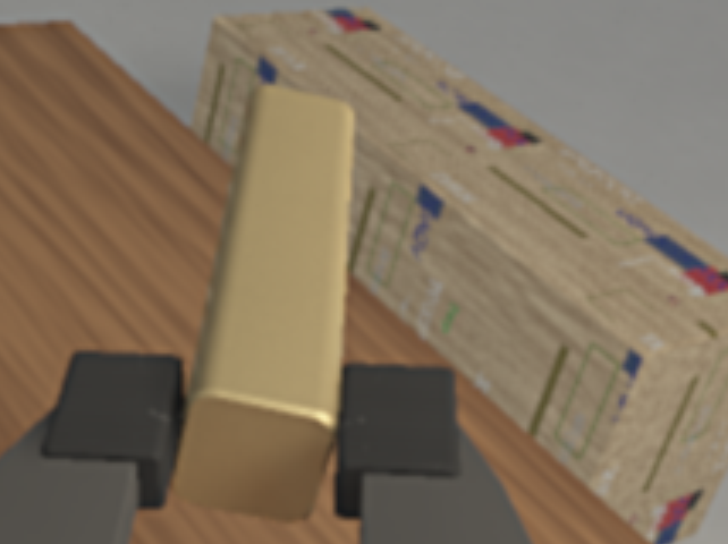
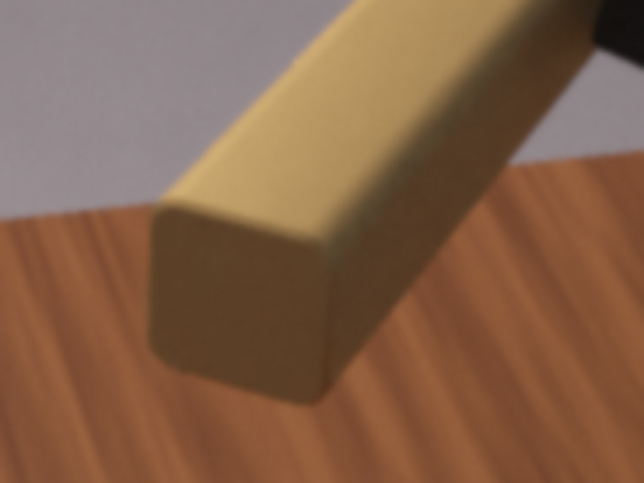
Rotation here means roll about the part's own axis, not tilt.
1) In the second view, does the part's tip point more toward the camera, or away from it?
Toward
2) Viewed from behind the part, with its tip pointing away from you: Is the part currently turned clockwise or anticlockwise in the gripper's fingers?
Clockwise
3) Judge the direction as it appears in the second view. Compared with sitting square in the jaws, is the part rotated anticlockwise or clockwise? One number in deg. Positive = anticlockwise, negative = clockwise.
12
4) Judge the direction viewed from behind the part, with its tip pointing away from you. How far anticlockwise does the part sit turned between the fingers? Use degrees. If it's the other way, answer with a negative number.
-12
